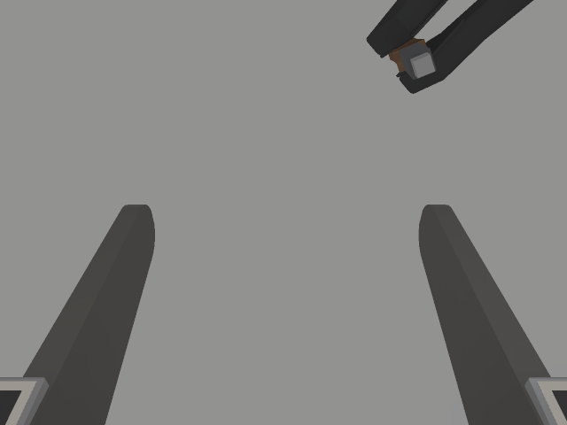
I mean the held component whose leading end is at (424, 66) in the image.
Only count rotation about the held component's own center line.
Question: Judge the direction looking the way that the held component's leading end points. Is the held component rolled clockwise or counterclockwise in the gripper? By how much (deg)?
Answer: counterclockwise, 20°
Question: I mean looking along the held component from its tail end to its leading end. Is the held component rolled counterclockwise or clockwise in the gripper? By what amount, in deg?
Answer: counterclockwise, 20°
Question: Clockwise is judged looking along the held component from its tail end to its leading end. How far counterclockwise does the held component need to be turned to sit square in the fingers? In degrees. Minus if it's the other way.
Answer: -20
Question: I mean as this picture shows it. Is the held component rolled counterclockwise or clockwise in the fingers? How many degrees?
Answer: clockwise, 20°
